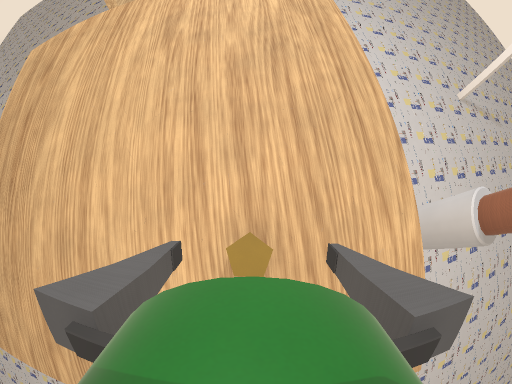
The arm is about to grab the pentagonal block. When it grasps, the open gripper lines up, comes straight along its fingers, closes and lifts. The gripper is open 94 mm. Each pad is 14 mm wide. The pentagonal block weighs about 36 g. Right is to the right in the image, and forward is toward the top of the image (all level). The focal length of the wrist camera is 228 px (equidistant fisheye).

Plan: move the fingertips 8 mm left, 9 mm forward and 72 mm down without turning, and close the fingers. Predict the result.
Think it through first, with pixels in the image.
Open fingertips: (197, 238) and (295, 240)
Their height above the table: 16 mm
Way in: clear.
The fingers overlap it by 26 mm from their tips.
Width at the pads: 39 mm
Once gripped, the pads press on it head-on.
Weight: about 36 g
Center of mass: (249, 255)
The pads can hold that.
Answer: It's held firmly, and lifts cleanly.
